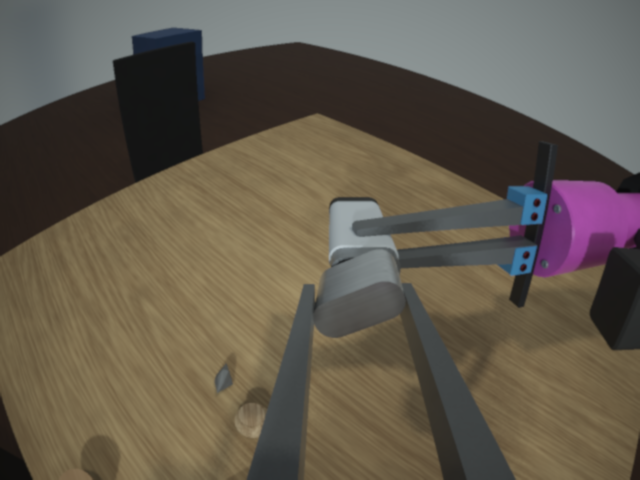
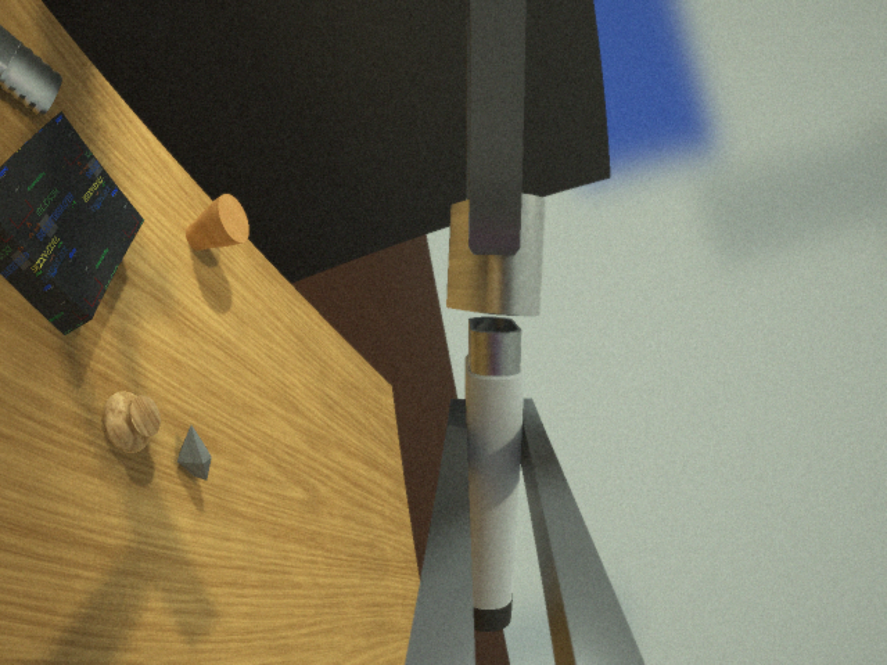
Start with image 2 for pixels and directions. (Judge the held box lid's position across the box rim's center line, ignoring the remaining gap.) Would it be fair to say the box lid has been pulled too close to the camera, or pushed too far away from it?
pushed

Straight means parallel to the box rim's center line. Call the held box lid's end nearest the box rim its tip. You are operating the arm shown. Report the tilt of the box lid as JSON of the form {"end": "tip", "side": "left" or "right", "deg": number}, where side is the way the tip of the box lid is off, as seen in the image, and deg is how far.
{"end": "tip", "side": "left", "deg": 2}

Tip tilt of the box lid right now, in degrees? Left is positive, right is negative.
+2°

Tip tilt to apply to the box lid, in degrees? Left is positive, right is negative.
-2°

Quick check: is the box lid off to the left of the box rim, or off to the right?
It's off to the left.

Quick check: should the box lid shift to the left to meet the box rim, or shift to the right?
It should shift to the right.

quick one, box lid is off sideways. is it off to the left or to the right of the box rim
to the left

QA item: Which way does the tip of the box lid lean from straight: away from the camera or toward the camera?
The tip leans 3° toward the camera.

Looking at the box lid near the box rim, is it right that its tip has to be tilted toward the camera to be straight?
No

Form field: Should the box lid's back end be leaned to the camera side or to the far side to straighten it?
The back end should be leaned 3° to the camera side.
